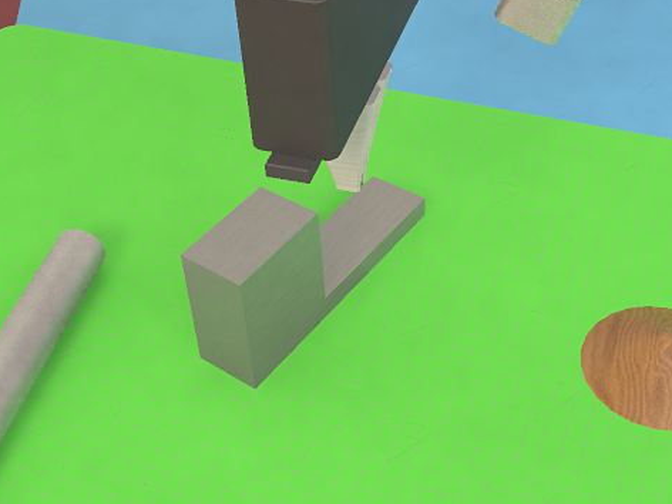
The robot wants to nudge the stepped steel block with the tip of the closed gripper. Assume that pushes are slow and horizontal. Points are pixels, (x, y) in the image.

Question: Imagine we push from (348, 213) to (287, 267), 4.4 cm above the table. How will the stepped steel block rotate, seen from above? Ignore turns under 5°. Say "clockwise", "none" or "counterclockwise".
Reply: clockwise
